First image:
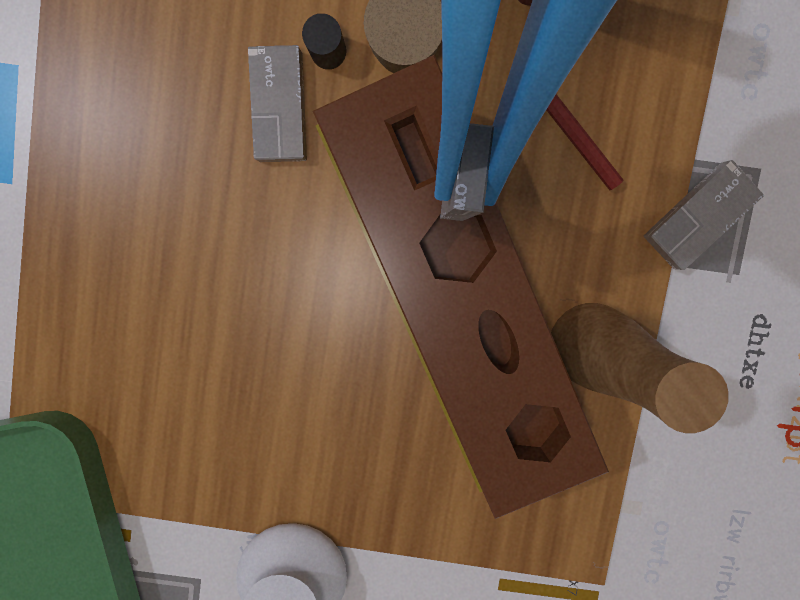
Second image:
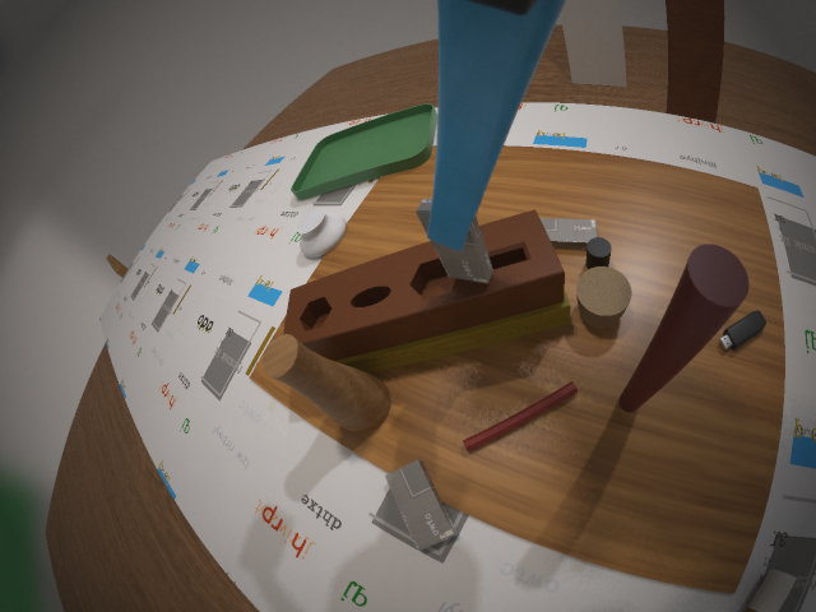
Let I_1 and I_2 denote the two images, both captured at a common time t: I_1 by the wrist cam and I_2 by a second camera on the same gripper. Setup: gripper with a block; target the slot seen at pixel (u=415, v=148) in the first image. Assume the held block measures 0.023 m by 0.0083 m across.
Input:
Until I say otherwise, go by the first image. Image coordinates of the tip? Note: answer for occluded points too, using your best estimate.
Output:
(454, 188)

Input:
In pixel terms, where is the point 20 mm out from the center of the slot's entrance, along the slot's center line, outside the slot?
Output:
(416, 136)

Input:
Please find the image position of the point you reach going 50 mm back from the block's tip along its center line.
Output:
(473, 167)

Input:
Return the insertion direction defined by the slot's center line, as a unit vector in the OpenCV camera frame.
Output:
[0.00, -0.10, 0.99]

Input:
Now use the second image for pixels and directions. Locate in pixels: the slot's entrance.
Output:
(503, 257)

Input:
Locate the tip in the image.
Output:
(470, 274)

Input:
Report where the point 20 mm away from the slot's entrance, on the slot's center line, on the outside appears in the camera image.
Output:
(497, 232)

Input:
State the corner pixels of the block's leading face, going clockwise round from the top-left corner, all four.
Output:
(454, 266), (491, 272), (487, 283), (450, 276)

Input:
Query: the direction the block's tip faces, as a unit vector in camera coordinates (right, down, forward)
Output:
[0.38, 0.50, 0.78]

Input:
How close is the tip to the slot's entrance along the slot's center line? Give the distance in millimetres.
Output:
2.4 mm

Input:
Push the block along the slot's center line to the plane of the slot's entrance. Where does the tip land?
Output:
(471, 277)

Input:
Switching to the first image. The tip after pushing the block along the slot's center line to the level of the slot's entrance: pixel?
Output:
(454, 189)

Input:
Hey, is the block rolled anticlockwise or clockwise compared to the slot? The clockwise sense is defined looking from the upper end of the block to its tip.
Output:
Clockwise

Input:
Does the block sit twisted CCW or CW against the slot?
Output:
It sits twisted 30.3° CW.

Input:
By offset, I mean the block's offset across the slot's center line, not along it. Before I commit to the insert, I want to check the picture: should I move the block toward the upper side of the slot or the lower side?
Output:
Move it toward the upper side in the picture.

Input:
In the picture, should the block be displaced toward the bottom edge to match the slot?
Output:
No

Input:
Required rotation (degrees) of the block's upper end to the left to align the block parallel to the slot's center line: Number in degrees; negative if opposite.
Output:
0.0

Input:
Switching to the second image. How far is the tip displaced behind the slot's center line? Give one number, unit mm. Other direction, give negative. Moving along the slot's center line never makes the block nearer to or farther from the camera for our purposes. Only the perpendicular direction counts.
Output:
-6.6

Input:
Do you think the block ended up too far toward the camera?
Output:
Yes
